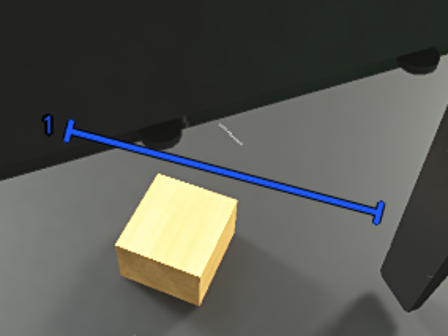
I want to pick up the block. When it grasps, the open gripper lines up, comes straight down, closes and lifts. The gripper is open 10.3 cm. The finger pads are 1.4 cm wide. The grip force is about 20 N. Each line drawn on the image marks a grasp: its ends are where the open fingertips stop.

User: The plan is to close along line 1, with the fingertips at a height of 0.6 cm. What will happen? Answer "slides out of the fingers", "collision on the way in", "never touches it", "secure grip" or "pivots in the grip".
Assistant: never touches it
